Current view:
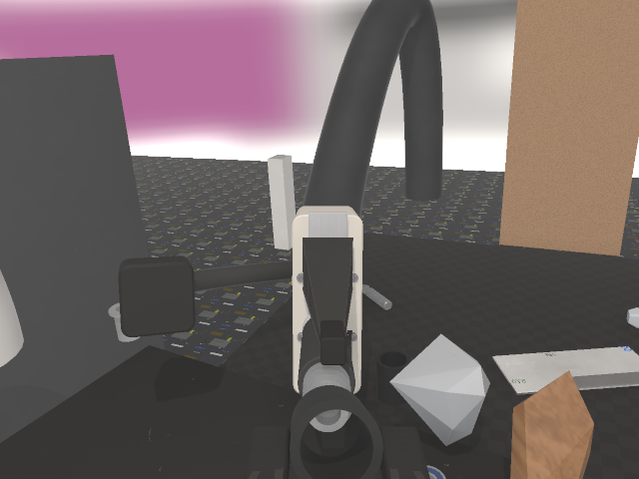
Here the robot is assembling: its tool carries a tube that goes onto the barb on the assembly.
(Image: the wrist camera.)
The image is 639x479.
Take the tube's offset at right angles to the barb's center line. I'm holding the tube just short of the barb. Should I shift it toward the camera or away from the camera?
I should shift it away from the camera.
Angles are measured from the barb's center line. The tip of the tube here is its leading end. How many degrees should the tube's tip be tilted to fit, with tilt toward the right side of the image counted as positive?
3°
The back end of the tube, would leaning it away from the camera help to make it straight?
Yes
